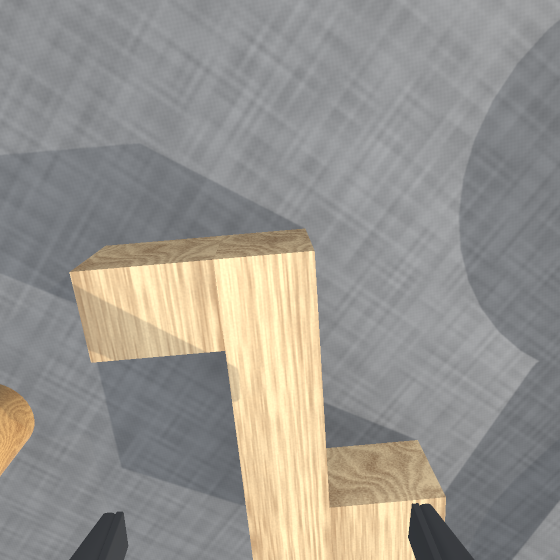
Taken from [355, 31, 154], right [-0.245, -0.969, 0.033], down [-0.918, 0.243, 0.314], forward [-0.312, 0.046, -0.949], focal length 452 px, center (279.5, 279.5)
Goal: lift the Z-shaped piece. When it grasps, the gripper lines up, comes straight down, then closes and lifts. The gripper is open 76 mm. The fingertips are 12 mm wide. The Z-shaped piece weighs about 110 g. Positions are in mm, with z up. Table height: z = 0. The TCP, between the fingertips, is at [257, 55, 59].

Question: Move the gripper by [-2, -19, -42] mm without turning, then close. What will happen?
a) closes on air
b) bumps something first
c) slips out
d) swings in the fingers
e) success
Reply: e
